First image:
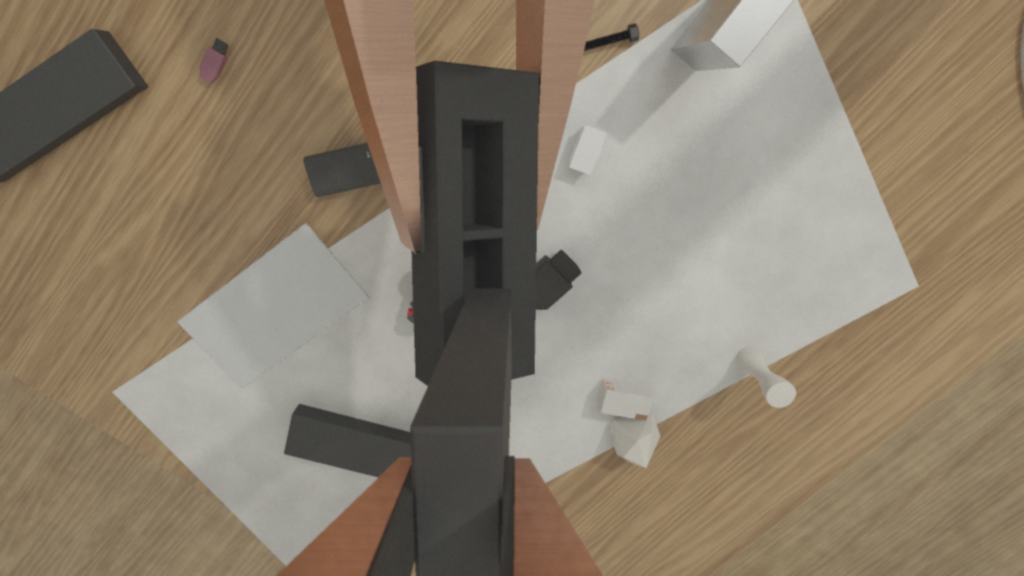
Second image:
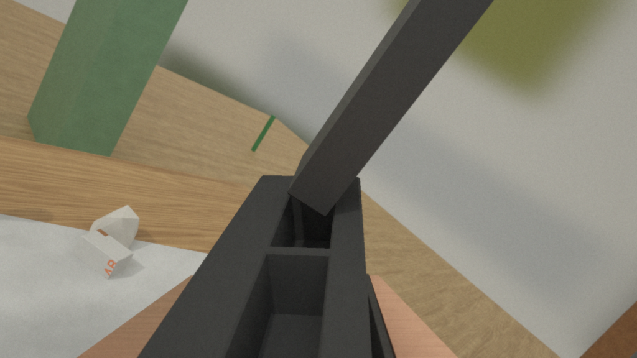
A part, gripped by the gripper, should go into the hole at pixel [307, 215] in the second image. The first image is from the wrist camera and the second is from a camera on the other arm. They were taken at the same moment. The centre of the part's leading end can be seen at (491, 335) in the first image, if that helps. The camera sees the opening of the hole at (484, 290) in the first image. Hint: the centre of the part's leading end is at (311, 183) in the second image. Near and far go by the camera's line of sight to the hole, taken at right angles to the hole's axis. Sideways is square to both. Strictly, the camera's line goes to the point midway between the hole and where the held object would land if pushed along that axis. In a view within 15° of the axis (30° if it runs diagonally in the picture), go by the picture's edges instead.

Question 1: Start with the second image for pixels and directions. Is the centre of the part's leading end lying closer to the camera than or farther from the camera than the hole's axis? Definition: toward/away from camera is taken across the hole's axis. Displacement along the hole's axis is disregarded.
Farther
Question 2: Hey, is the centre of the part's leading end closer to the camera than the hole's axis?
No
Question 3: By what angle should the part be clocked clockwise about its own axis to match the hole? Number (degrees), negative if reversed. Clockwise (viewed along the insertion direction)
0
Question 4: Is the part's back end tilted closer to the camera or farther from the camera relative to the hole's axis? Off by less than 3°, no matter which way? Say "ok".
Closer
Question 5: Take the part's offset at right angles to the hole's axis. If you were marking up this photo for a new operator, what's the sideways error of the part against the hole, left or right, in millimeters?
Right, 1.8 mm
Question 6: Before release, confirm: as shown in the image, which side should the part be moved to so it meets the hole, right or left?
Left
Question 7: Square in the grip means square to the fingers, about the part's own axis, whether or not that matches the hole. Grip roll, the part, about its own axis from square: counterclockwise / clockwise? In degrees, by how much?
0°
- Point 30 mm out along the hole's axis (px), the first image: (528, 306)
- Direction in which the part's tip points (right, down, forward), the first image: [0.01, -0.18, 0.98]
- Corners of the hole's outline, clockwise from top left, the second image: (291, 192), (335, 193), (329, 247), (269, 245)
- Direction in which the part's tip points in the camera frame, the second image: [-0.55, 0.75, 0.37]
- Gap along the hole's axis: 5.0 mm
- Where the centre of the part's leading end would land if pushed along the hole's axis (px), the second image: (311, 195)
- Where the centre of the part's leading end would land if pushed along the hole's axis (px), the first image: (485, 332)
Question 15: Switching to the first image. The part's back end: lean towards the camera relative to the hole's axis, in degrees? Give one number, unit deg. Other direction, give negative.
32
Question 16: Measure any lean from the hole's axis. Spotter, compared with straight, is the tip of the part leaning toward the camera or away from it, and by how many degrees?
Away from the camera, 32°
